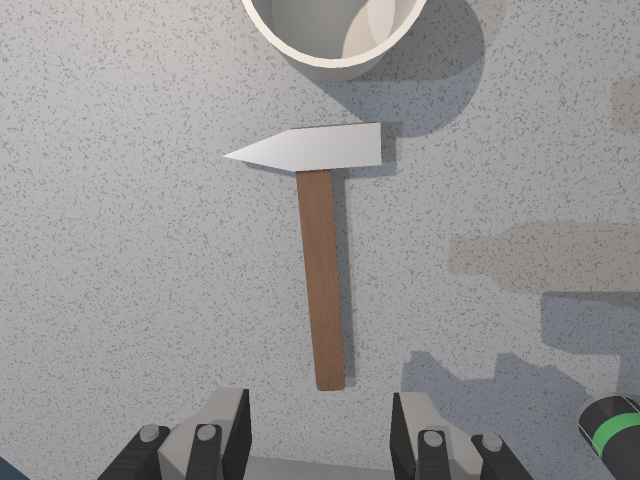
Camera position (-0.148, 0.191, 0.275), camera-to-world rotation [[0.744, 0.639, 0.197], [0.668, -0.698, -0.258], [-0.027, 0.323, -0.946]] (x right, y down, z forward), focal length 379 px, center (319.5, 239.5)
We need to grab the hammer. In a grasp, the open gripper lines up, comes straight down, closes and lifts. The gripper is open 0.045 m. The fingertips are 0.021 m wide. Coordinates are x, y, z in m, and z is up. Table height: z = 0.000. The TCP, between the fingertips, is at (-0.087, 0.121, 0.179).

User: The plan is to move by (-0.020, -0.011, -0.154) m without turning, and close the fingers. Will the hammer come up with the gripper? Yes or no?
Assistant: No

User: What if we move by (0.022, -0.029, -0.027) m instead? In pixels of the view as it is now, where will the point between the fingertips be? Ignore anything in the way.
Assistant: (314, 436)

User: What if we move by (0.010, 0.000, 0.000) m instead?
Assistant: (344, 435)

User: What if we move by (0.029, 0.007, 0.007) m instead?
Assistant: (403, 473)
